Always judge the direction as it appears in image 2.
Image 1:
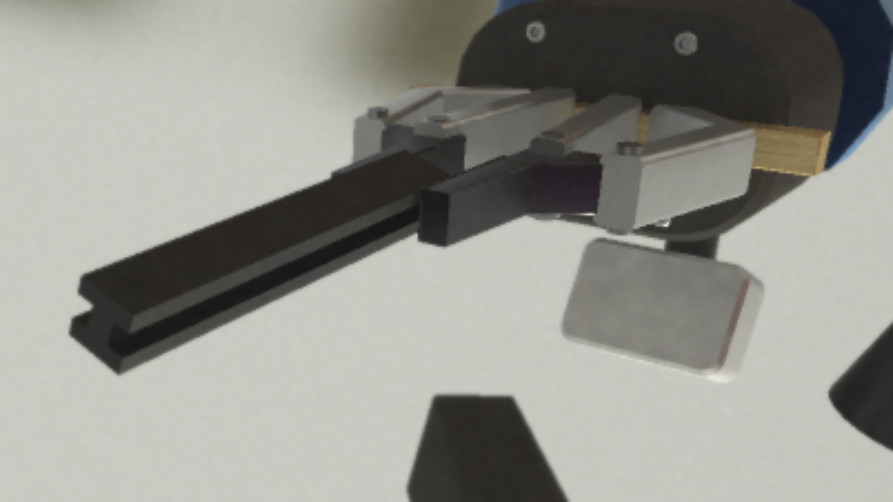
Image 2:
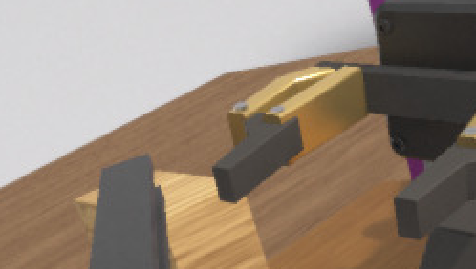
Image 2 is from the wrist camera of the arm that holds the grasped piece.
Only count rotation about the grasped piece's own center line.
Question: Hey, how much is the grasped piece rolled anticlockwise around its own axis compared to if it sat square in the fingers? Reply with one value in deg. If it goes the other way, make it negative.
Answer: +19
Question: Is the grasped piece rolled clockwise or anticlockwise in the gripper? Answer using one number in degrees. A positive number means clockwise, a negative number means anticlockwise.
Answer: -19
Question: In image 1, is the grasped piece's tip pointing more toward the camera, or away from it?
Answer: toward
